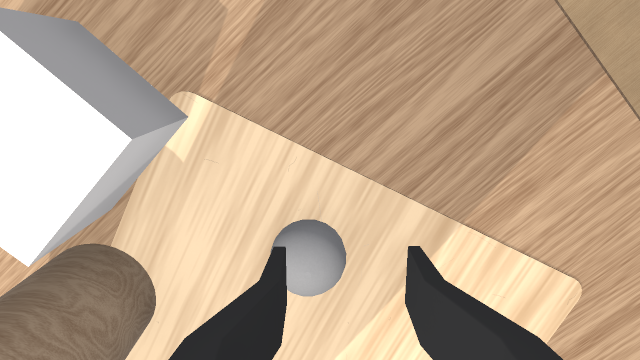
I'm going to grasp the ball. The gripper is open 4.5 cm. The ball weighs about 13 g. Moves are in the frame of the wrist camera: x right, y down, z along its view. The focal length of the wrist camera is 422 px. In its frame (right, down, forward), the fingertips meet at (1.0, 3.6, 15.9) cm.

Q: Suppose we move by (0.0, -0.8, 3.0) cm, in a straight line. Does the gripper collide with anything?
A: Yes

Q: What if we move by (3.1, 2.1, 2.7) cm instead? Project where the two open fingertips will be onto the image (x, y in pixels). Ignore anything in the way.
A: (362, 310) and (465, 309)

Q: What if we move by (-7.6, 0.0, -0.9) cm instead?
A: (69, 281) and (196, 280)

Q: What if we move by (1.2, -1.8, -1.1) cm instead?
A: (318, 232) and (446, 232)
